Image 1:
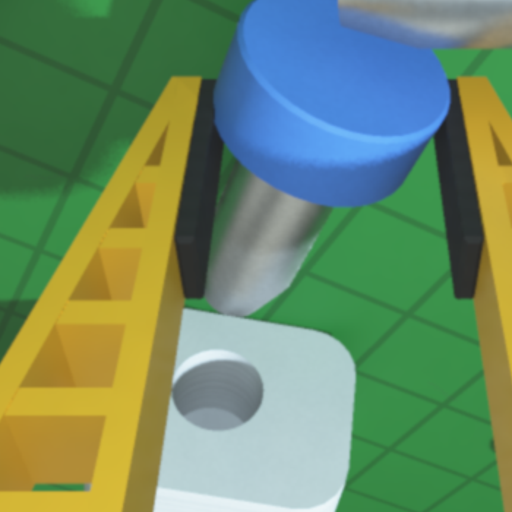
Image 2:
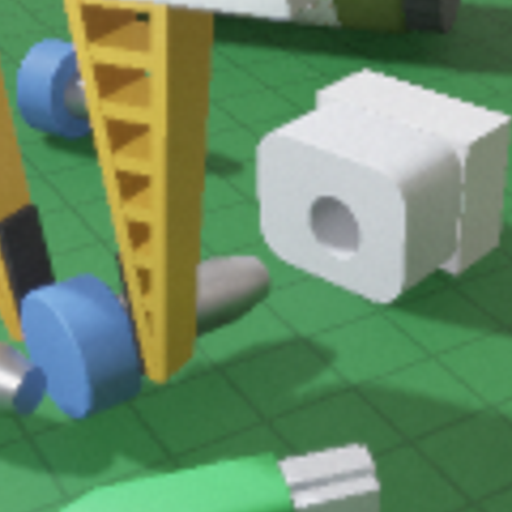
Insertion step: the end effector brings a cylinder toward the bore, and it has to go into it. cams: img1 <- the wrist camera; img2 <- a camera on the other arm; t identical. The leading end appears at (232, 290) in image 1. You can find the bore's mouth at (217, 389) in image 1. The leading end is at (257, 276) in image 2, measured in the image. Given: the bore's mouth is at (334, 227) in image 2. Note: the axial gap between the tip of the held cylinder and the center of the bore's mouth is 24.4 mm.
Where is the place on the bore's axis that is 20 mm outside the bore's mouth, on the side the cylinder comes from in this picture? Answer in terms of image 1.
(228, 313)
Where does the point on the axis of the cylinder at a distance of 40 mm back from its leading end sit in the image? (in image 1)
(331, 90)
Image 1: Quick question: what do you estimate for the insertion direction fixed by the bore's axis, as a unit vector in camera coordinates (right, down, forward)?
[-0.16, 0.72, 0.68]
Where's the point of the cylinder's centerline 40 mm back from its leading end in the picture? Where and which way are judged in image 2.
(80, 347)
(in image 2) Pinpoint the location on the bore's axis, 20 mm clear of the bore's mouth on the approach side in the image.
(272, 264)
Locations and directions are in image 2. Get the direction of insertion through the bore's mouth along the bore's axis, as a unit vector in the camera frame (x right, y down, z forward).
[0.59, -0.44, 0.68]
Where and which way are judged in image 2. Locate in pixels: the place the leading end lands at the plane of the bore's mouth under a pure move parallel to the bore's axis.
(334, 230)
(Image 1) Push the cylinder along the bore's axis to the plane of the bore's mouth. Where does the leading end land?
(219, 384)
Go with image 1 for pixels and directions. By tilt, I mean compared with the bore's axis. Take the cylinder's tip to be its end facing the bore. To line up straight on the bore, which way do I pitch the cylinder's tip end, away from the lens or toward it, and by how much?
Toward the lens, 2°
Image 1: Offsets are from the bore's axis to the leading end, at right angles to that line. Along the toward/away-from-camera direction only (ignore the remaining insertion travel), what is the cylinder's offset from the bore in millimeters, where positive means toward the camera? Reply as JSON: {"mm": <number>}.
{"mm": -0.9}
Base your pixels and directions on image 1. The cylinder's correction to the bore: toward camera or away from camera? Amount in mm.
Toward camera, 0.9 mm.
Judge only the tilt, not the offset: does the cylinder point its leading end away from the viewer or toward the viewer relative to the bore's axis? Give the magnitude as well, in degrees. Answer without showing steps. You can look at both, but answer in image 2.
Toward, 8°
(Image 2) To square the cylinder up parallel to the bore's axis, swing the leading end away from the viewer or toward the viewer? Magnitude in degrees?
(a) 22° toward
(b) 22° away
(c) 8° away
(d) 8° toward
c
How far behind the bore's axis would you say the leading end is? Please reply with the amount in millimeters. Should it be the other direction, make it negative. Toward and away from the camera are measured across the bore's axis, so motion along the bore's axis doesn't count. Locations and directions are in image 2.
0.7
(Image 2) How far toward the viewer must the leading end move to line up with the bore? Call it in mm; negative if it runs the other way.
0.7
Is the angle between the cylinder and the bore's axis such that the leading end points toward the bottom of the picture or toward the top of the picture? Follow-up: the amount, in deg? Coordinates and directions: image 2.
Down, 8°
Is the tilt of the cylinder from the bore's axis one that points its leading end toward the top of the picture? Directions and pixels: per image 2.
No
